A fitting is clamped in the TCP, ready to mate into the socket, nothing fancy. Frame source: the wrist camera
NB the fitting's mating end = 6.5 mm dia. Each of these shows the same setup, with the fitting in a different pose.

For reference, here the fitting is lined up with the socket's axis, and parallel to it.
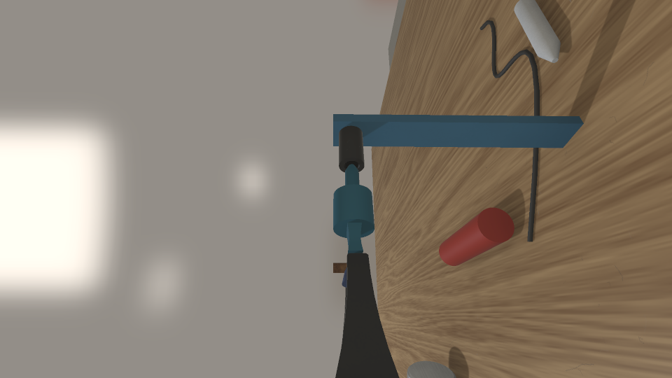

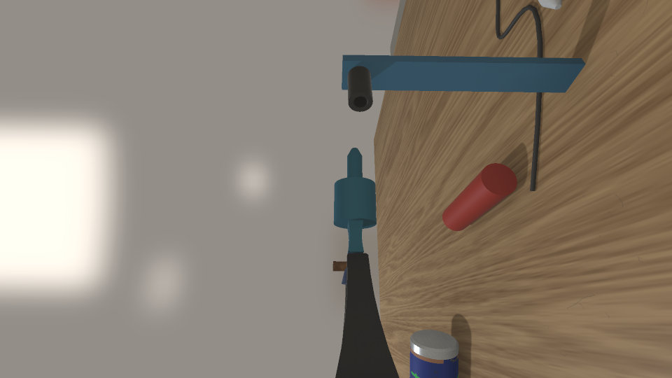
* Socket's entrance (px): (360, 102)
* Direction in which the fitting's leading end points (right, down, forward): [0.01, -0.94, 0.35]

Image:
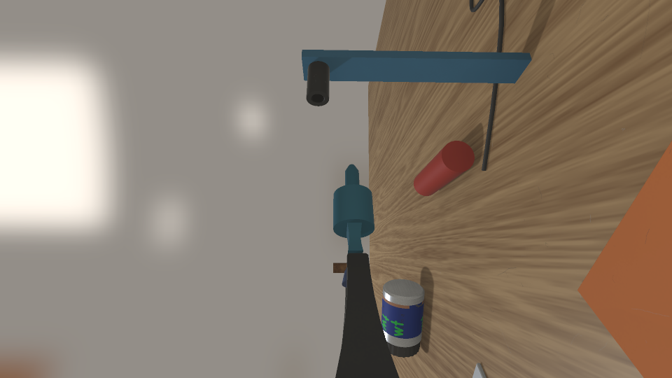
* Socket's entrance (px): (317, 98)
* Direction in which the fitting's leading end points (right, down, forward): [0.00, -0.82, 0.57]

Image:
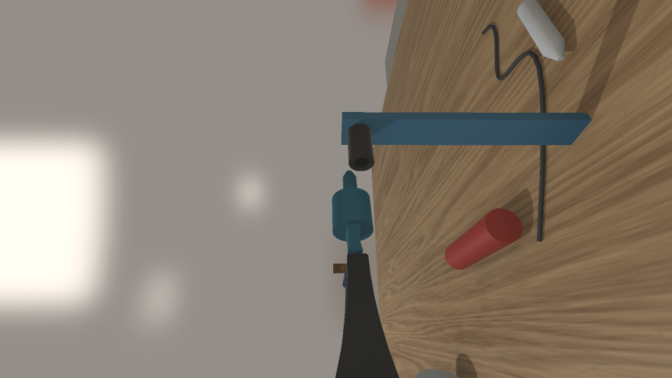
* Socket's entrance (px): (361, 162)
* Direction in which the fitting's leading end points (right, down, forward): [-0.02, -0.77, 0.63]

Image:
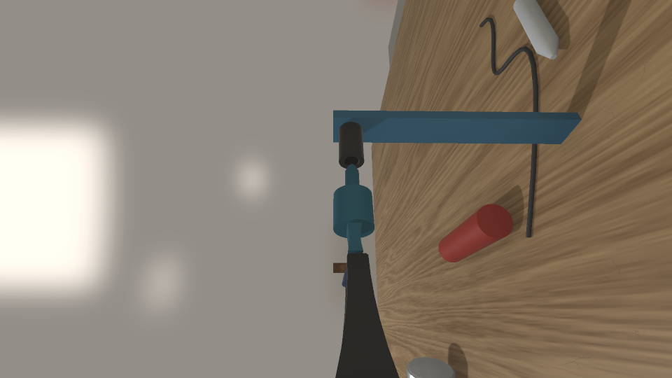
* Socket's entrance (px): (351, 161)
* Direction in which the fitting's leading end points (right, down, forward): [0.00, -0.82, 0.57]

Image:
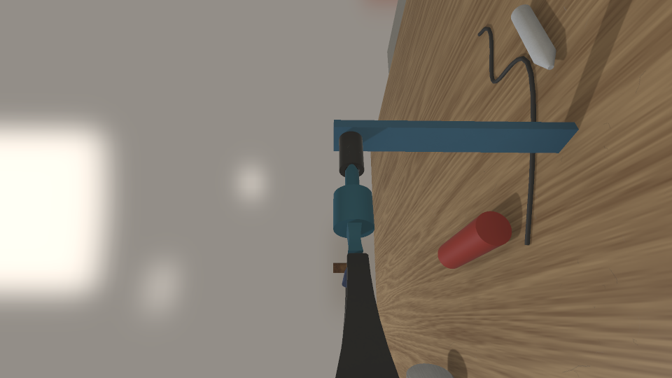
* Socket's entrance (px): (351, 170)
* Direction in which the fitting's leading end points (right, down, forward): [0.00, -0.82, 0.57]

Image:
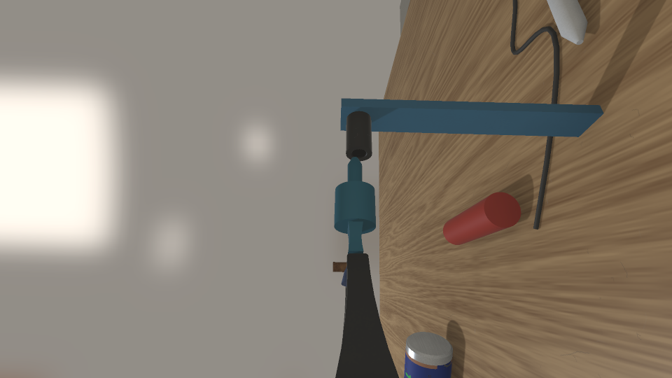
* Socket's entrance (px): (359, 153)
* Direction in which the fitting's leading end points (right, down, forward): [0.03, -0.88, 0.48]

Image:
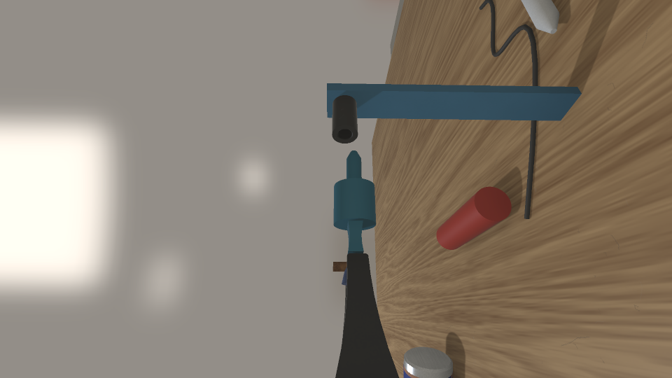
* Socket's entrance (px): (344, 134)
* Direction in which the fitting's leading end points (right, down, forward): [0.01, -0.92, 0.39]
